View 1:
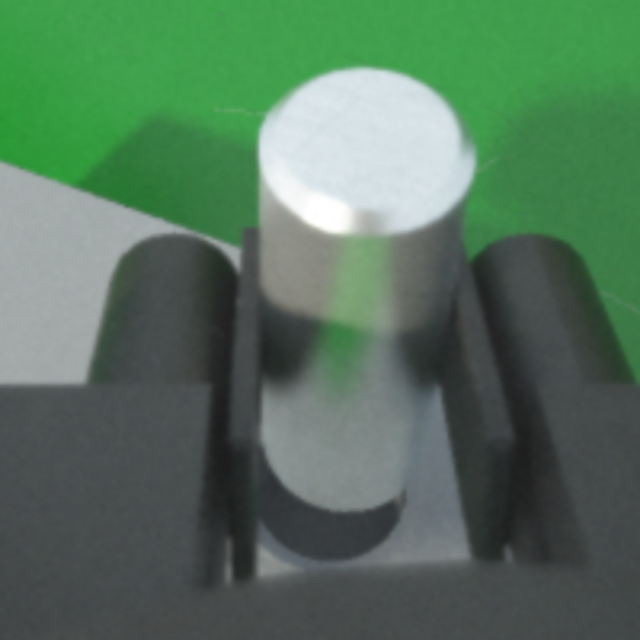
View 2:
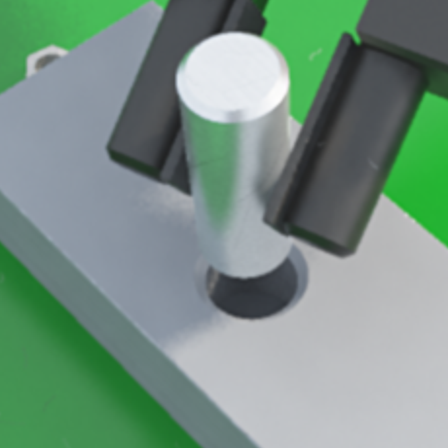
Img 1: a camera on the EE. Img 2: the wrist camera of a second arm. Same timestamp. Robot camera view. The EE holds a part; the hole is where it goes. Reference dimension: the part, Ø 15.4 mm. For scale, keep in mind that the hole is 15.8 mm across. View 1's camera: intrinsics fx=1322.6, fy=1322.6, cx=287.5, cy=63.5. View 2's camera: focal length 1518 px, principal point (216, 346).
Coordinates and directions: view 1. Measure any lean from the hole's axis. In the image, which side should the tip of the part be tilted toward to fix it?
Left

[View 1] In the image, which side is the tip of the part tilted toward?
Right

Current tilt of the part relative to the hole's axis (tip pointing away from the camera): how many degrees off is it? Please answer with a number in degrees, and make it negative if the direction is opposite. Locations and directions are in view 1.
-5

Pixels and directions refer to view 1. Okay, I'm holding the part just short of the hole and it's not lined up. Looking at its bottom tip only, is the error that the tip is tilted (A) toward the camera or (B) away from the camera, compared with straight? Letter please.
A

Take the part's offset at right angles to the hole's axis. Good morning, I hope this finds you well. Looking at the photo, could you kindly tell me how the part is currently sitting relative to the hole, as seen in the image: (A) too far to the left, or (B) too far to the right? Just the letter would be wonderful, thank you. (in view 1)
B

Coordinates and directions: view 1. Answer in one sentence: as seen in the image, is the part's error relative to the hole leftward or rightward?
Its error is rightward.
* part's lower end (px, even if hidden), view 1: (344, 439)
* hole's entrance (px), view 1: (329, 476)
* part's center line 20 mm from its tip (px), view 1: (353, 323)
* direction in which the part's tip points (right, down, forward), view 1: [-0.01, 0.69, 0.73]
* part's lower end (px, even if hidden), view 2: (245, 240)
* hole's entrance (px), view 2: (251, 275)
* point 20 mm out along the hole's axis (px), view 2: (249, 200)
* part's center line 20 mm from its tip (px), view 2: (240, 170)
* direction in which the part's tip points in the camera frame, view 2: [0.06, 0.46, 0.88]
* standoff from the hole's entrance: 9 mm
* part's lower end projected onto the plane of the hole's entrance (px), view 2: (246, 273)
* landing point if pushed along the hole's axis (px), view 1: (338, 475)

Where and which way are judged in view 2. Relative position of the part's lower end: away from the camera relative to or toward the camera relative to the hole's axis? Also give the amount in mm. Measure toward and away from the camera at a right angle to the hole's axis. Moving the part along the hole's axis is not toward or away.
0 mm
